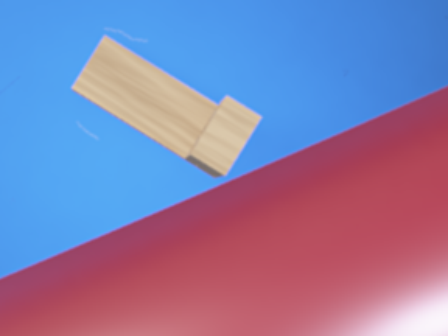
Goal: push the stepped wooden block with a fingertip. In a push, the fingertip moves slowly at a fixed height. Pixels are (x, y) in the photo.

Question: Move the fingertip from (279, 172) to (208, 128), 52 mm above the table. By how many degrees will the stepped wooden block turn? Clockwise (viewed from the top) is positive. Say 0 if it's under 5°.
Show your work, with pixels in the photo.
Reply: In the photo, it goes mostly left.
The center of mass is at (185, 120). Projected to the push's height, it's at (189, 116).
The push's line passes through the center of mass.
Pushing left, through the center of mass, slides it with almost no turn.
Answer: 0
